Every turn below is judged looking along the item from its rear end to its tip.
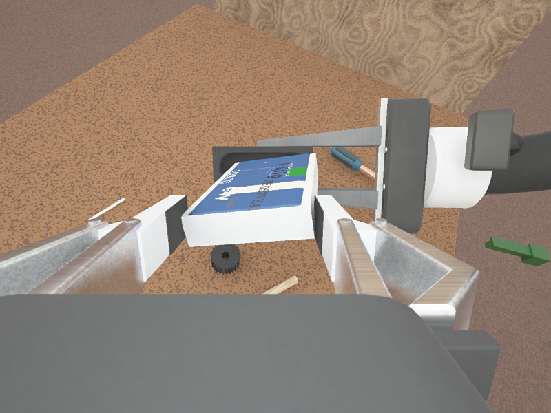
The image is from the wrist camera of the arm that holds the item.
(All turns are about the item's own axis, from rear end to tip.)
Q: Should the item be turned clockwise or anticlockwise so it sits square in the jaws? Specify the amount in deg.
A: clockwise, 9°
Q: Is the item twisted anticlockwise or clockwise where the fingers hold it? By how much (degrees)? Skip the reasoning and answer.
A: anticlockwise, 9°
